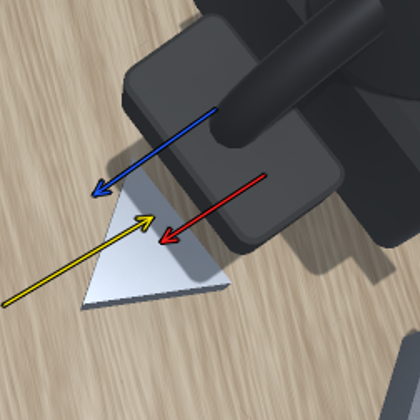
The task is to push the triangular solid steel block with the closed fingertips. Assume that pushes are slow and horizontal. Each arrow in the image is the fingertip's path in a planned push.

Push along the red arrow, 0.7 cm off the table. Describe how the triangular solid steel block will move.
It slides along with almost no turn.
